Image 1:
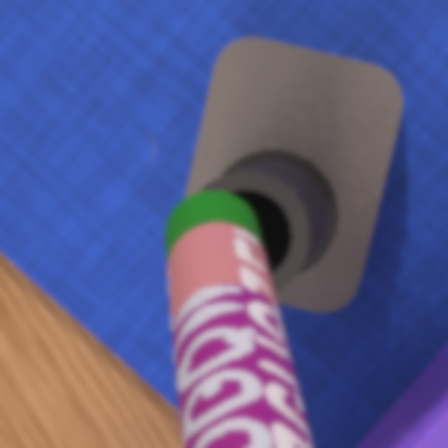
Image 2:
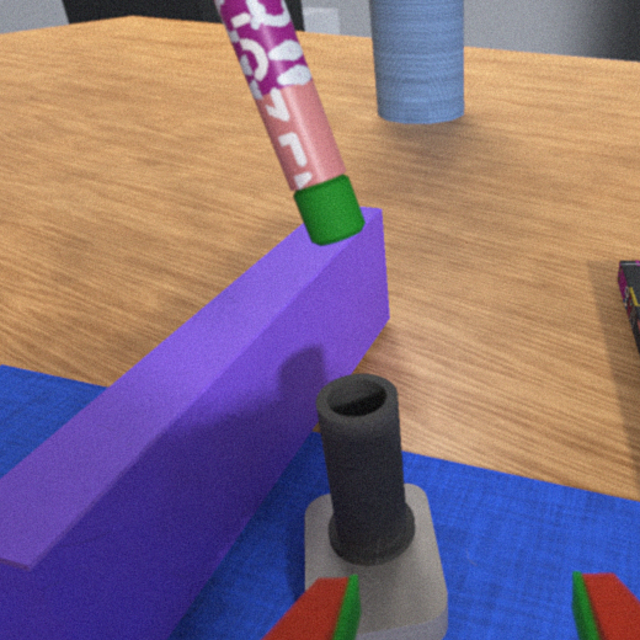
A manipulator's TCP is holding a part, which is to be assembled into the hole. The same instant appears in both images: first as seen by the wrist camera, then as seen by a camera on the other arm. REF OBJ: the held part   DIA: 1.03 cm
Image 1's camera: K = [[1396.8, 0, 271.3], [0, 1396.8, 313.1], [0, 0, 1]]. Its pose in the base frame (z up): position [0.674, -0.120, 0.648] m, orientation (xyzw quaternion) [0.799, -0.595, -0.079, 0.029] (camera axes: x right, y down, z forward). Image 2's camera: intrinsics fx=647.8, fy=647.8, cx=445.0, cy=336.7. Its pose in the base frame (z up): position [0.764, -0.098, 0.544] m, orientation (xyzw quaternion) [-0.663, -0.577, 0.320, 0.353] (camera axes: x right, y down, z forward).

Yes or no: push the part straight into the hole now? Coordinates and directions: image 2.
No. Swing the part's tail end 14.6 degrees to the right and 14.6 degrees toward the viewer, pivoting on its leading end. Shift the part 4 mm away from the viewer. Then slide it straight in.
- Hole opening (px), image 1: (245, 235)
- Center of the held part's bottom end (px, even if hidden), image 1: (210, 231)
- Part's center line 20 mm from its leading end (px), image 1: (223, 308)
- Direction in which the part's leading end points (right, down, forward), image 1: [-0.10, -0.43, 0.90]
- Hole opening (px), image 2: (357, 397)
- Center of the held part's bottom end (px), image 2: (340, 237)
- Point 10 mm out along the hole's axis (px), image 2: (352, 359)
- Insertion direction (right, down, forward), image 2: [0.02, 0.84, 0.55]
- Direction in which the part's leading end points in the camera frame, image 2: [0.31, 0.89, 0.35]
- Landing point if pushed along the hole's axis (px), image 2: (359, 408)
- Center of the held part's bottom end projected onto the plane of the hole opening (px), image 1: (249, 207)

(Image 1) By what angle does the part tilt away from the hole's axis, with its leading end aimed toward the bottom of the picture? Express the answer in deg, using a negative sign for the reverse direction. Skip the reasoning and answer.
-17.1

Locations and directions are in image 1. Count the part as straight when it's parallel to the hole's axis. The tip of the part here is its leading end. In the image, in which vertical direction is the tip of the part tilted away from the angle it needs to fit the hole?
Up
